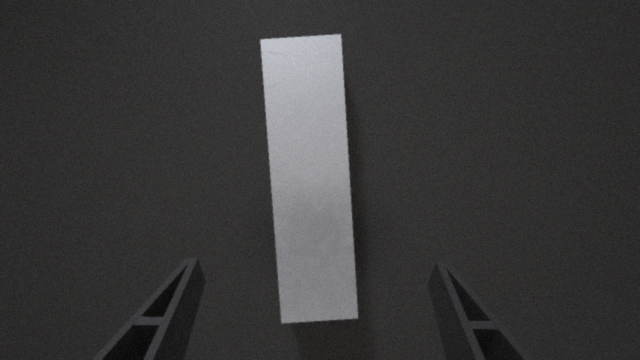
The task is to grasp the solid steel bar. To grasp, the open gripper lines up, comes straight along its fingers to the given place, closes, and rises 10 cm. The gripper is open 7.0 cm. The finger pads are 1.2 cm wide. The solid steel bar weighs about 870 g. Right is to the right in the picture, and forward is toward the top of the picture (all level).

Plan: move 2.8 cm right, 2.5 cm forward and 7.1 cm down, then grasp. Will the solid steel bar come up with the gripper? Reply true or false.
false
